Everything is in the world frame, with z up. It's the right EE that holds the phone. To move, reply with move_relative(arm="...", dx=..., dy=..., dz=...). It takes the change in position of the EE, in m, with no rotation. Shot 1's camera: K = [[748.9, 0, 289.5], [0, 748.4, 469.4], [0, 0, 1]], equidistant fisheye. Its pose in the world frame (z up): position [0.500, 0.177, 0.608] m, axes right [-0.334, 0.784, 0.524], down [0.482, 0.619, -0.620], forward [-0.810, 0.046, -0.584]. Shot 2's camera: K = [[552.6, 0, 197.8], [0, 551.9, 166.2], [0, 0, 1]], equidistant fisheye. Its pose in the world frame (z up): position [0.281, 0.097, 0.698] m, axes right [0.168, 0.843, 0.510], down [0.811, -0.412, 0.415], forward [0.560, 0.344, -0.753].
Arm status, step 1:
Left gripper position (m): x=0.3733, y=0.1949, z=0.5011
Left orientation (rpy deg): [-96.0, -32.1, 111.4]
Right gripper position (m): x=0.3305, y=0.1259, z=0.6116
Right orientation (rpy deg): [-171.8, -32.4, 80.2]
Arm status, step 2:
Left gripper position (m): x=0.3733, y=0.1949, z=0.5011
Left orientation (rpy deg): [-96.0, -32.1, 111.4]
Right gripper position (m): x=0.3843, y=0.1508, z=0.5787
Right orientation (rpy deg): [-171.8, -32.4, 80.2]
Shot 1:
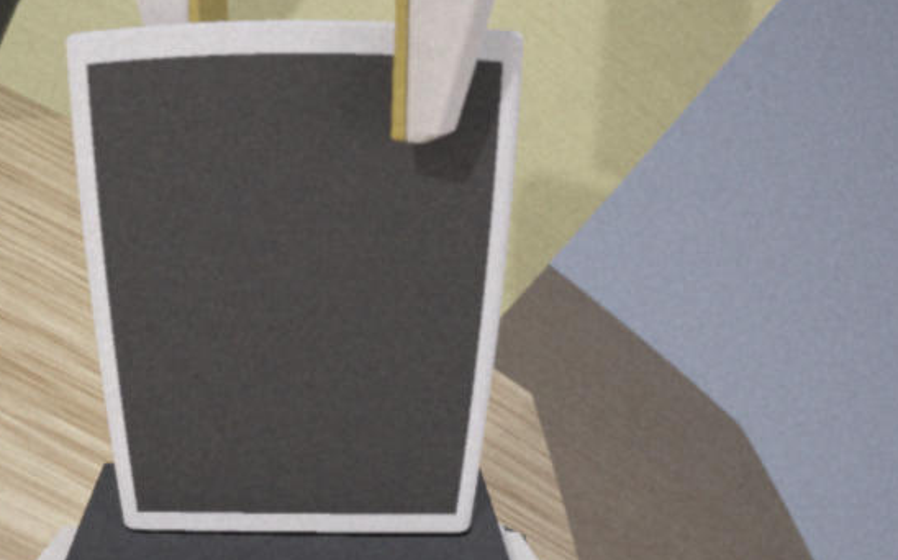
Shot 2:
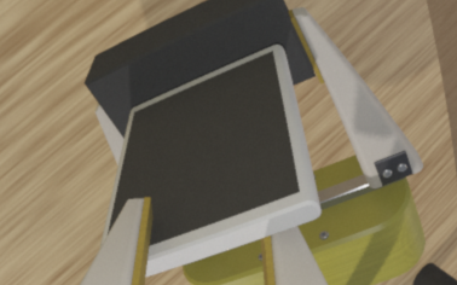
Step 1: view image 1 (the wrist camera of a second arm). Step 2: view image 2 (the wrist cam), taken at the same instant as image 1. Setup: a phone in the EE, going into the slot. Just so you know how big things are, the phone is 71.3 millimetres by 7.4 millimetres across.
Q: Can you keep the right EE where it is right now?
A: move_relative(arm="right", dx=0.0000, dy=0.0000, dz=0.0000)
